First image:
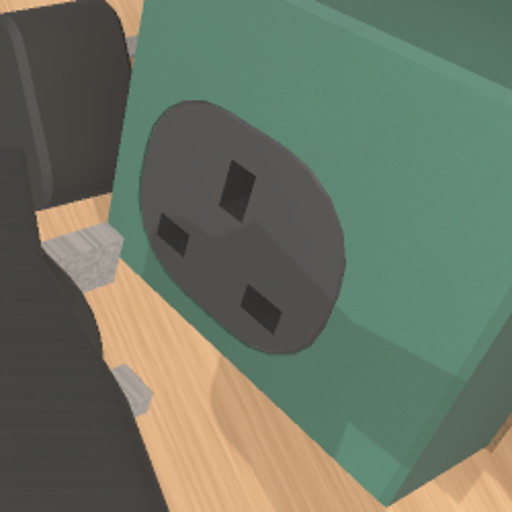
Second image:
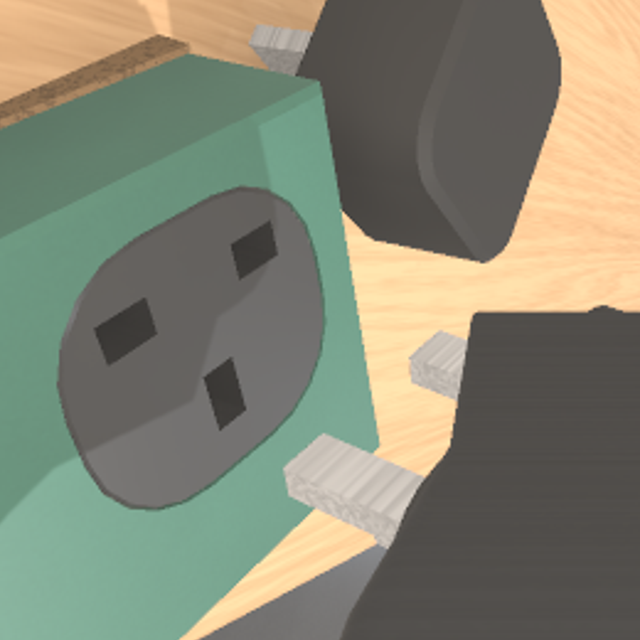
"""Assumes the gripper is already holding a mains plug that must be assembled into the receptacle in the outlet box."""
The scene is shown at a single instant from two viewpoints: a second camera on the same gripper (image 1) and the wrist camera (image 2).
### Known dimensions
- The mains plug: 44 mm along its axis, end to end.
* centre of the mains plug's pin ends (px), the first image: (103, 291)
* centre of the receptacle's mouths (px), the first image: (226, 227)
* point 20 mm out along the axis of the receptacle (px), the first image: (131, 264)
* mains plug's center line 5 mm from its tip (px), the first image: (75, 300)
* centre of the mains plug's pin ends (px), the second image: (374, 465)
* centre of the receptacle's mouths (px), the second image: (212, 349)
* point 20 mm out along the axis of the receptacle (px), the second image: (332, 392)
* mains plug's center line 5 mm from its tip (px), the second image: (408, 481)
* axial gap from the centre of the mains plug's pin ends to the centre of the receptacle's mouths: 30.1 mm
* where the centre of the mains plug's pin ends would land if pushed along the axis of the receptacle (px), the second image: (187, 393)
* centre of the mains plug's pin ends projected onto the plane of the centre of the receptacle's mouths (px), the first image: (256, 230)

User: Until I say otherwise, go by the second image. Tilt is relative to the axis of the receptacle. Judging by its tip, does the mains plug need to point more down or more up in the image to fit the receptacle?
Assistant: down

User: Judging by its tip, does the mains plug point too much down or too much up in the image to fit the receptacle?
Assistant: up

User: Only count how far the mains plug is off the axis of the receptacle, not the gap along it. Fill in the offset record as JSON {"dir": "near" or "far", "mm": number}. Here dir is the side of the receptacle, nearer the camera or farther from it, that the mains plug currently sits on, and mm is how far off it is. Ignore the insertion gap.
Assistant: {"dir": "near", "mm": 1.2}

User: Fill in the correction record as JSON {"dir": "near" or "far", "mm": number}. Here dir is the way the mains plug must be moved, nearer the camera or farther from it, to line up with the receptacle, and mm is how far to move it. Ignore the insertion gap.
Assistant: {"dir": "far", "mm": 1.2}

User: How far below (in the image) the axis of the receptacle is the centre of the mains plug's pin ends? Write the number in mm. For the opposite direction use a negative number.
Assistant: 6.6

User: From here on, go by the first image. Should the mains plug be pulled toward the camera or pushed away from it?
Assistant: pushed
